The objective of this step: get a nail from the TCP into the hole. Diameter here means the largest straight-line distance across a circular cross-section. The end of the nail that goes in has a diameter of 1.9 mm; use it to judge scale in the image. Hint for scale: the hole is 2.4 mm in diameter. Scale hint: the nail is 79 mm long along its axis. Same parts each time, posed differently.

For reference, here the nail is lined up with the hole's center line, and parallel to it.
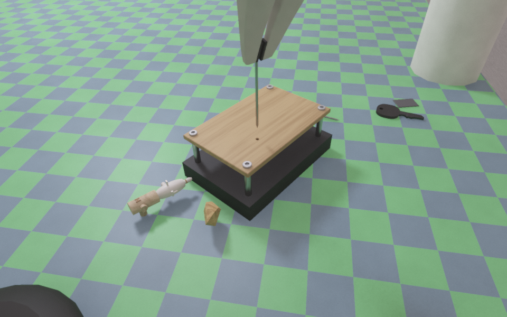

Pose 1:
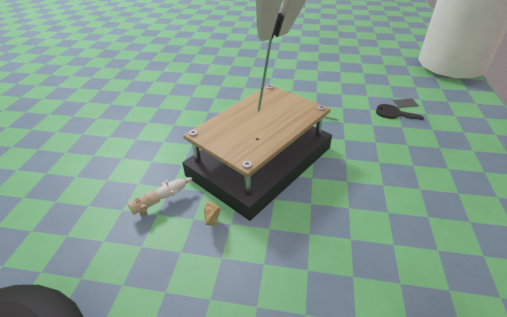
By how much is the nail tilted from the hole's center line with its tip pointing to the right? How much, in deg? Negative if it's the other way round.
-9
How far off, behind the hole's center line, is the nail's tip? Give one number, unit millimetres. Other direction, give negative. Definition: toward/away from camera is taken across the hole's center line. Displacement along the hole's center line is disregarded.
-1.1

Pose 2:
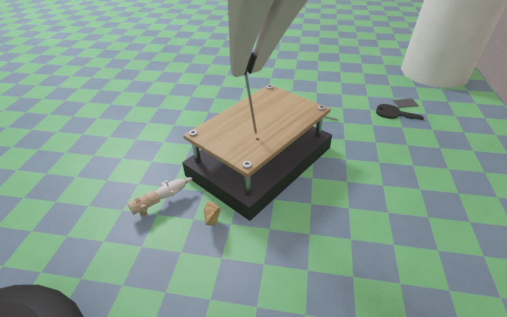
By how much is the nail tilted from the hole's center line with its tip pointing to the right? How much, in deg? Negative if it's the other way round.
+7
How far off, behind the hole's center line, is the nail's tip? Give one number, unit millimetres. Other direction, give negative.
+2.2

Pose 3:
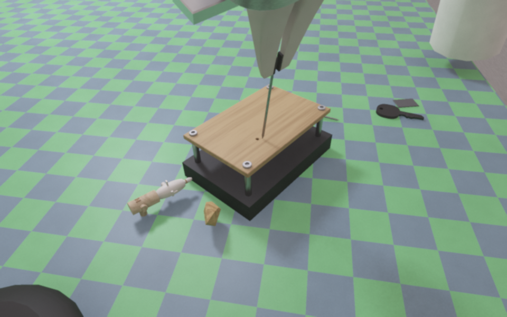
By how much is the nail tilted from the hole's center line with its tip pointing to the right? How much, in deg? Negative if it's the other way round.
-8
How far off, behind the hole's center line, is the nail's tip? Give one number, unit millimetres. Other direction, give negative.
-0.3

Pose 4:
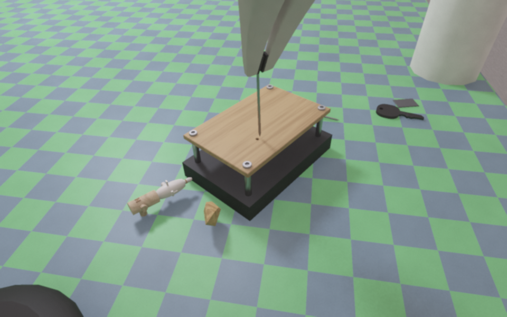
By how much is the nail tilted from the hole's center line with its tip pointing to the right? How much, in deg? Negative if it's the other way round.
+1
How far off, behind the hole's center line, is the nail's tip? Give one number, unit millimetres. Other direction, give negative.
+1.1

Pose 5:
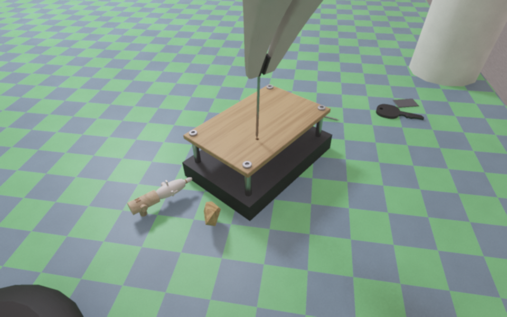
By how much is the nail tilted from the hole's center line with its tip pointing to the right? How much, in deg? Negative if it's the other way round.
-2
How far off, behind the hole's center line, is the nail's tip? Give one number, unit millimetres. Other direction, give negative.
-1.5

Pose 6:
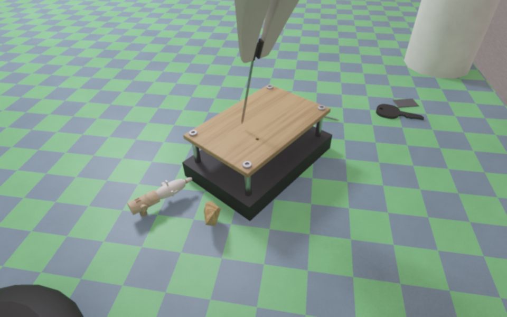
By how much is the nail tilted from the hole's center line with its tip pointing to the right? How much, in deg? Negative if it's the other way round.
-11
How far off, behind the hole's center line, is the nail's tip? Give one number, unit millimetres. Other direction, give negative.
+14.0
